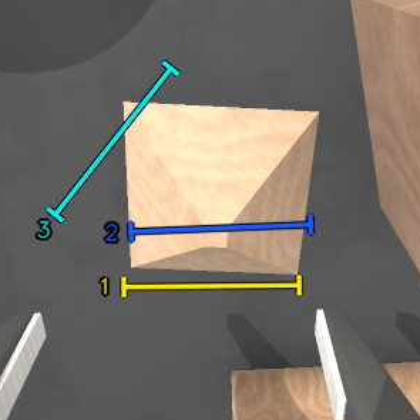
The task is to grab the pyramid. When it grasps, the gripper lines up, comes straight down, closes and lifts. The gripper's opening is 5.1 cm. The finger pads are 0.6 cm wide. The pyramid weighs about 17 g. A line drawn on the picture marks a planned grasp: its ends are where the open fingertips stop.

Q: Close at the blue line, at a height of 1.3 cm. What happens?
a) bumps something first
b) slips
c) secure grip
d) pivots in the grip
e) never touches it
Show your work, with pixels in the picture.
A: Open fingertips: (130, 231) and (310, 224)
Way in: clear.
The fingers overlap it by 1.3 cm from their tips.
They meet a corner or a slope.
That's too steep for friction to hold.
Answer: b
